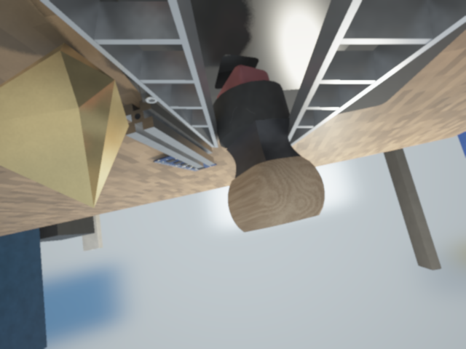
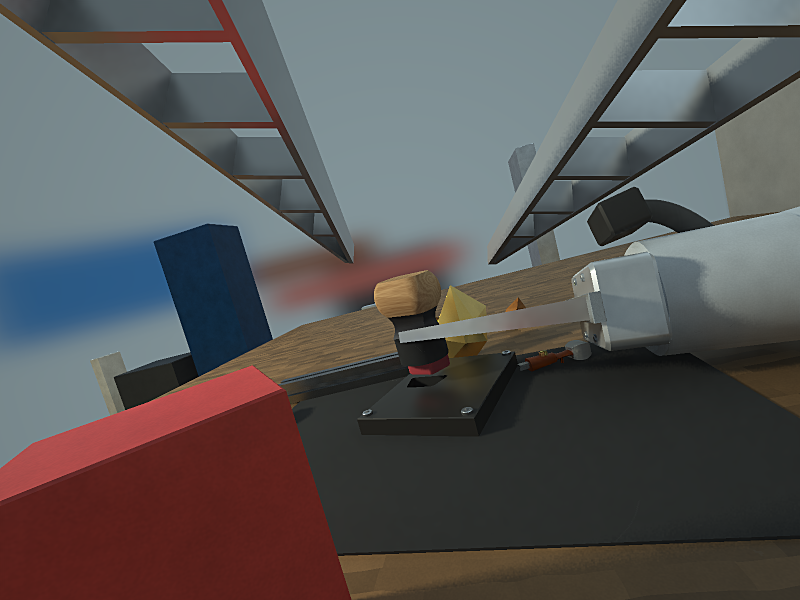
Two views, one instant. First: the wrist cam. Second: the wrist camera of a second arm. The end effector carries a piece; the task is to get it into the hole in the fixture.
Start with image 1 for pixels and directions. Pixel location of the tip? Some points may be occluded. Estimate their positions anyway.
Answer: [241, 83]
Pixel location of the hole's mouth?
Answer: [236, 72]
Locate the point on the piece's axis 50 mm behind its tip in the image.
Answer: [266, 177]
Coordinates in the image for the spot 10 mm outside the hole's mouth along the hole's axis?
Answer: [240, 89]
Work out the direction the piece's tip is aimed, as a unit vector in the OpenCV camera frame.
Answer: [-0.23, -0.96, 0.18]
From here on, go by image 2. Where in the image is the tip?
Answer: [427, 369]
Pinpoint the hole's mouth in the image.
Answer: [424, 381]
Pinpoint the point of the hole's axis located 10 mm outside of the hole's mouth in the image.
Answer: [421, 369]
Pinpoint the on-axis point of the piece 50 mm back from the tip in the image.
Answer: [410, 306]
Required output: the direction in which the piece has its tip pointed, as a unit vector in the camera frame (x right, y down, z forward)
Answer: [0.27, 0.95, 0.13]
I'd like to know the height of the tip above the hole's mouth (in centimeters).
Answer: 0.95 cm
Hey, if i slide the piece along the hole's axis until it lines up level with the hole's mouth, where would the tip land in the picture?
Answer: [431, 381]
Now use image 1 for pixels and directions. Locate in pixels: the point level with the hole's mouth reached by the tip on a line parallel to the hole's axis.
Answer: [238, 66]
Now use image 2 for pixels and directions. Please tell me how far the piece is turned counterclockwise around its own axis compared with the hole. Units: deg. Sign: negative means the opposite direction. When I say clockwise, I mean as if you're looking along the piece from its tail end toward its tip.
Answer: -11.1
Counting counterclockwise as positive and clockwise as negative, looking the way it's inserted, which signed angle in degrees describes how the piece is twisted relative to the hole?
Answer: -11.1°
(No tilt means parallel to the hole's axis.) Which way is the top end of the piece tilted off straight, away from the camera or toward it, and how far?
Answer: Toward the camera, 2.0 degrees
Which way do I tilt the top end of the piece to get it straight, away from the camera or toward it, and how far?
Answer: Away from the camera, 2.0 degrees
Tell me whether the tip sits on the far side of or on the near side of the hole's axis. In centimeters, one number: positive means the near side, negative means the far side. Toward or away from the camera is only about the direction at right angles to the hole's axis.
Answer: 0.26
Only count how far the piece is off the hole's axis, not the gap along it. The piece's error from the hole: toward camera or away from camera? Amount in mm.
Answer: Toward camera, 2.6 mm.
